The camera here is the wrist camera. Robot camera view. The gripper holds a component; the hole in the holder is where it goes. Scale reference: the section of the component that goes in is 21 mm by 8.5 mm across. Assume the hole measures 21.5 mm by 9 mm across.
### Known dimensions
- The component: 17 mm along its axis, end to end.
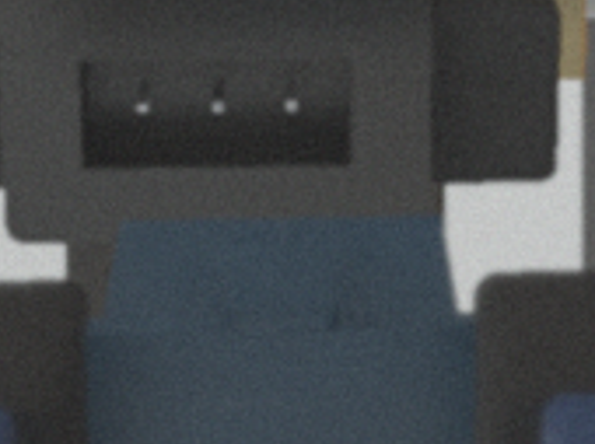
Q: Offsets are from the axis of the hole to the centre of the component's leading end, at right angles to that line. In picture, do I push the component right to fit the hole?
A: No
